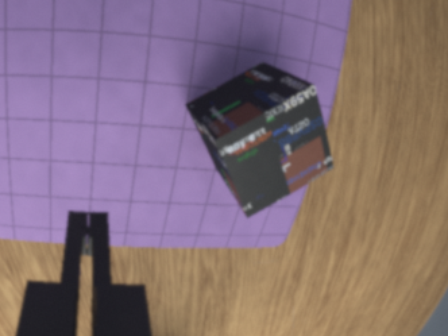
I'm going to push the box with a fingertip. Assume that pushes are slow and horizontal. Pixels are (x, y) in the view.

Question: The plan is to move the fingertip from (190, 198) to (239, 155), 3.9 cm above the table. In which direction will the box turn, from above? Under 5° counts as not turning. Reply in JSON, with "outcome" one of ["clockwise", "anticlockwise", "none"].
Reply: {"outcome": "none"}
